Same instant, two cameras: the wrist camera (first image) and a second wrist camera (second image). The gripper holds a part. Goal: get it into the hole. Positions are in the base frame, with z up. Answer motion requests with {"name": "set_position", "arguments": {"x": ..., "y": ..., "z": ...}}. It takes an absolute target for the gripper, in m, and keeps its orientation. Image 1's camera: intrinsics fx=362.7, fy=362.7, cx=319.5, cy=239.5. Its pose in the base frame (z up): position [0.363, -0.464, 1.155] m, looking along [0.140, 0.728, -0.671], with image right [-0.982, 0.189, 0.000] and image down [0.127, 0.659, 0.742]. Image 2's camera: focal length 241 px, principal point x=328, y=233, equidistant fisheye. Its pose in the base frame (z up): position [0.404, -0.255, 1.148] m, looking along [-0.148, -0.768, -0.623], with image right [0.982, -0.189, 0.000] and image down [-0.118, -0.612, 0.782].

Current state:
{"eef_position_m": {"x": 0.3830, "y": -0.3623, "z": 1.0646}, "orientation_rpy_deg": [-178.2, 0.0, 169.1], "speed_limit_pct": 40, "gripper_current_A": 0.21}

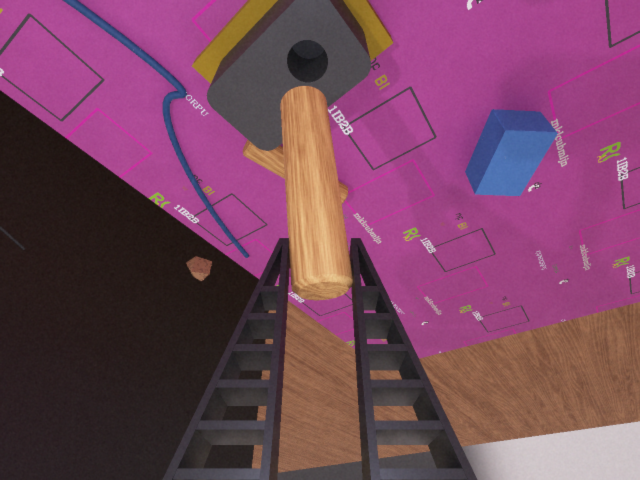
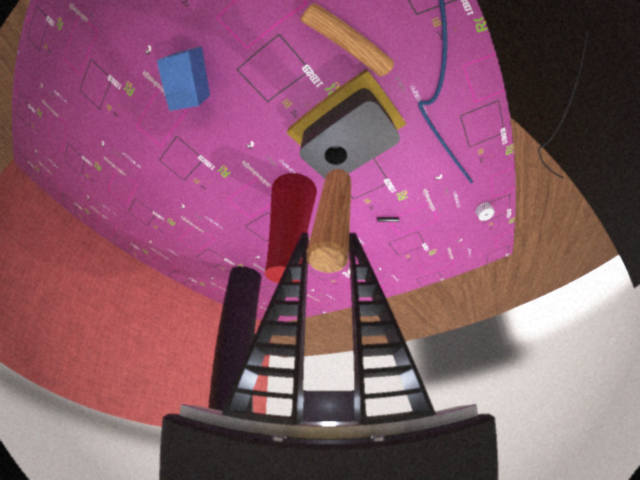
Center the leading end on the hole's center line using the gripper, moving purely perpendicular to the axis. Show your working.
Now at {"x": 0.3830, "y": -0.3623, "z": 1.0646}
Move by {"x": -0.0014, "y": -0.0019, "z": 0.0000}
x: 0.3830 - 0.0014 = 0.3816
y: -0.3623 - 0.0019 = -0.3642
z: 1.0646 + 0.0000 = 1.0646
Answer: {"name": "set_position", "arguments": {"x": 0.3816, "y": -0.3642, "z": 1.0646}}

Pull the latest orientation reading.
[-178.2, 0.0, 169.1]
